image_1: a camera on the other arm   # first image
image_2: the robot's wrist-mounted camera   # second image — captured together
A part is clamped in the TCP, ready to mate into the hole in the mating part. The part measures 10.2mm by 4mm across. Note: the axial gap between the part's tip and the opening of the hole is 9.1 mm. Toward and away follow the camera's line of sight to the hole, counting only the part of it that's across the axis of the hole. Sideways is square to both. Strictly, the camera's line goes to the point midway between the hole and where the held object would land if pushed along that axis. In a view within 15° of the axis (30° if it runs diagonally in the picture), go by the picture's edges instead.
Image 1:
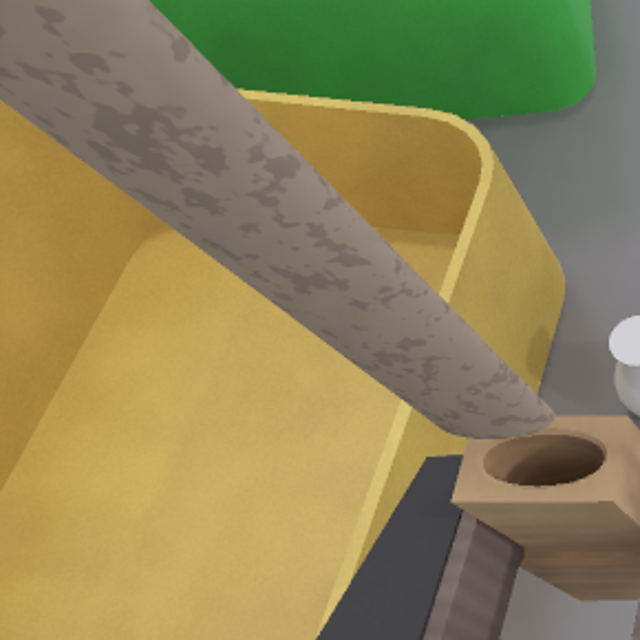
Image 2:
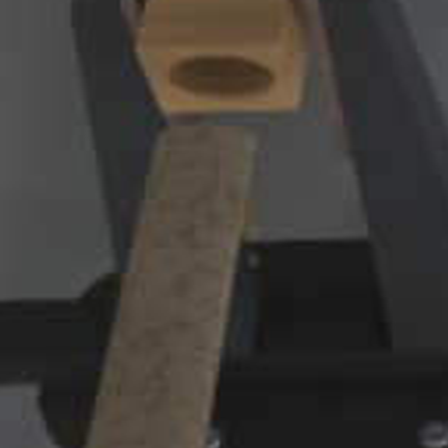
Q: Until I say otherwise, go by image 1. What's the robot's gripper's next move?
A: It's lined up and straight, so slide it straight in.

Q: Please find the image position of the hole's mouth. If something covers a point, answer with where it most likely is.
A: (541, 458)

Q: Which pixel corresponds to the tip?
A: (495, 418)

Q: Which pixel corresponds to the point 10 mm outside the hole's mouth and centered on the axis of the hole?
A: (490, 413)

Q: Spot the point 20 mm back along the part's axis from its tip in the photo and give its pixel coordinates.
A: (343, 286)

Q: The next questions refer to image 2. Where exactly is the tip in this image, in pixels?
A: (206, 139)

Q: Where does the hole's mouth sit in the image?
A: (218, 79)

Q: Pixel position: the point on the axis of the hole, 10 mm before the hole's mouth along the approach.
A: (205, 145)

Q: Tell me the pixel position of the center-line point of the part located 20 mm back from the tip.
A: (177, 288)

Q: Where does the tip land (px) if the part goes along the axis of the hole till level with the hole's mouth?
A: (218, 79)

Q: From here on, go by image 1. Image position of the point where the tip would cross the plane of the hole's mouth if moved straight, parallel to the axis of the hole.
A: (541, 458)
